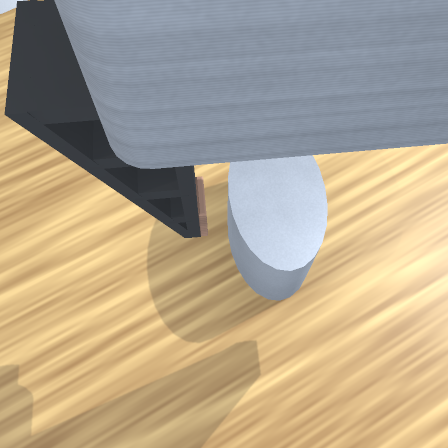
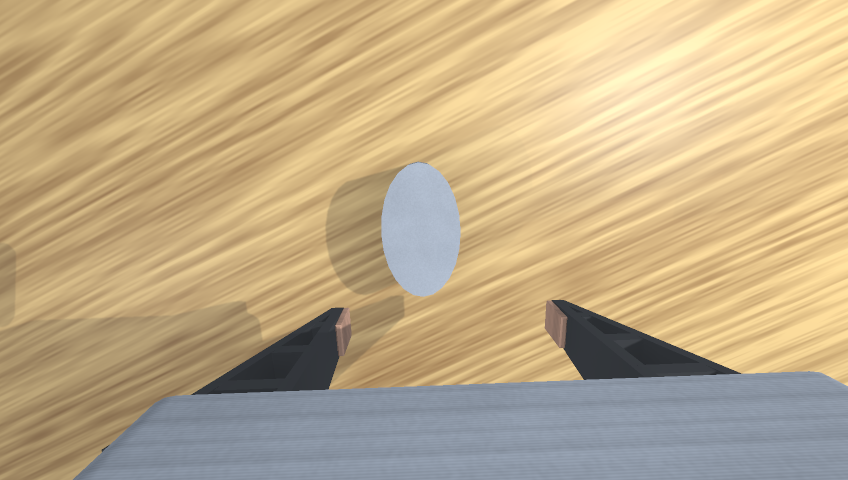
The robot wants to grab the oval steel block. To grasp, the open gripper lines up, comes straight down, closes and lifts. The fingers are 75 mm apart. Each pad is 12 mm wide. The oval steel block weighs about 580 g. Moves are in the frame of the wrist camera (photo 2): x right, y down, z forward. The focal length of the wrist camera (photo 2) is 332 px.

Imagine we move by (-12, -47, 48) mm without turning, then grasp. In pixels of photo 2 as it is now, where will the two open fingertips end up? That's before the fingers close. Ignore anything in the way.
(347, 209) and (489, 205)

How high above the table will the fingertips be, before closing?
17 mm

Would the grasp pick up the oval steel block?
Yes
